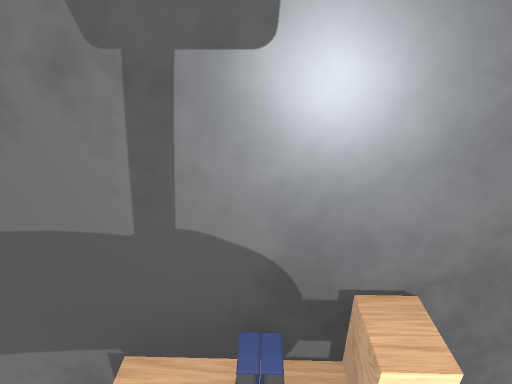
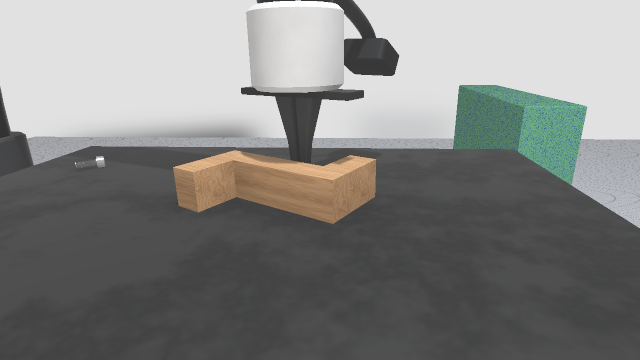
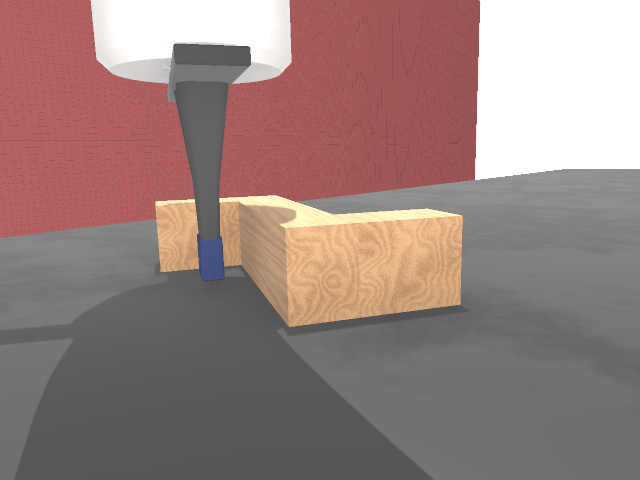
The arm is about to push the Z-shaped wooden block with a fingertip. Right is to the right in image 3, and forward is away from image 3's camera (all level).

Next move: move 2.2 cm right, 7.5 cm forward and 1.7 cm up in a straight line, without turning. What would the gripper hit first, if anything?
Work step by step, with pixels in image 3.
Path of the gripper's tip: [211, 276] to [276, 214]
Height above the table: 0.5 cm to 2.2 cm
After 2.7 cm, a finger hits the Z-shaped wooden block at [244, 214].
Answer: The Z-shaped wooden block
